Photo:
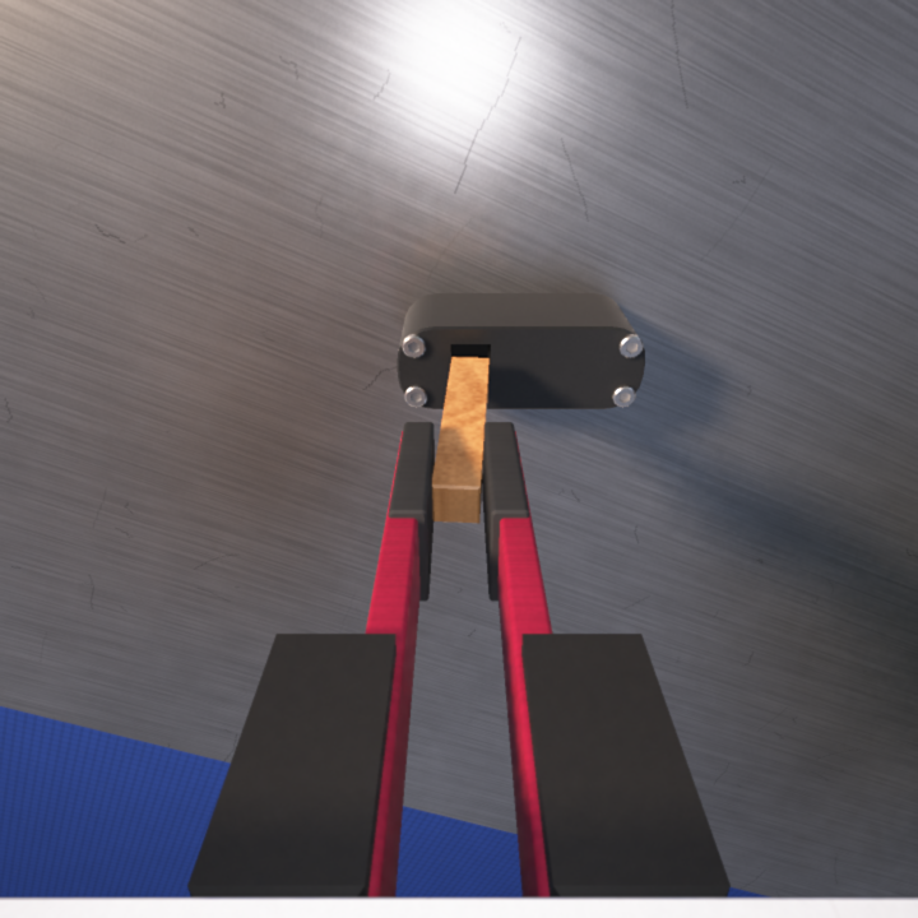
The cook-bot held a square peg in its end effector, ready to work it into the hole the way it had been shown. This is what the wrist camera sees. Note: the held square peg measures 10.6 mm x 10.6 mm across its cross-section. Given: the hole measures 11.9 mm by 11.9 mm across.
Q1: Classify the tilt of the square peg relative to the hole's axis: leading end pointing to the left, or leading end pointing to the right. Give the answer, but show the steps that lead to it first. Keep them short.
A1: Leading end at (470, 373)
50 mm back along its center line: (458, 478)
If it were straight, that would be at (473, 463)
The difference has a component of 15.4 px to the left
At about 4.34 px/mm, that's 15.4 / 4.34 = 3.5 mm
Its rear end leans asin(3.5 / 50) = 4° that way, so its leading end points to the right
Final answer: Right

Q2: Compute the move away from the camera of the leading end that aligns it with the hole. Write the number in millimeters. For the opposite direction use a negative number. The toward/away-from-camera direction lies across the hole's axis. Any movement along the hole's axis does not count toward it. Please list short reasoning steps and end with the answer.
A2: Leading end at (470, 373), hole at (470, 362)
Gap along the axis ≈ 7.3 mm
Pushed straight in, it lands at (470, 363)
Its miss has a component of 0.3 px further from the camera
Scale that way ≈ 3.08 px/mm
Offset = 0.3 / 3.08 = 0.1 mm
Final answer: -0.1

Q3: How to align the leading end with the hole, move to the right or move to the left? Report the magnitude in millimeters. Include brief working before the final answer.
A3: Leading end at (470, 373), hole at (470, 362)
Gap along the axis ≈ 7.3 mm
Pushed straight in, it lands at (470, 363)
Its miss has a component of 0.7 px to the left
Scale that way ≈ 3.32 px/mm
Offset = 0.7 / 3.32 = 0.2 mm
Final answer: Right, 0.2 mm

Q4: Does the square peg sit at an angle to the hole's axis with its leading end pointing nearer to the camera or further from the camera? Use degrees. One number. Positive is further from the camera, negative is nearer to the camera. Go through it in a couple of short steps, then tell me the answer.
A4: If it were straight, the square peg would be seen about 24° from end-on
It's seen about 29° from end-on
Its rear end leans 29 - 24 = 5° further from the camera, so its leading end points nearer to the camera
Final answer: -5

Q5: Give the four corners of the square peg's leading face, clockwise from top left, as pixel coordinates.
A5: (454, 358), (487, 359), (486, 387), (454, 386)

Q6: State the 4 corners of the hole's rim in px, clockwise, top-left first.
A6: (450, 344), (490, 344), (490, 381), (451, 381)

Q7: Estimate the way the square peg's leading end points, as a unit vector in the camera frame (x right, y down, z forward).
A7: [0.07, -0.59, 0.80]

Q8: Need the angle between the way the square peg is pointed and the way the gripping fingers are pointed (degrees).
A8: 10 deg
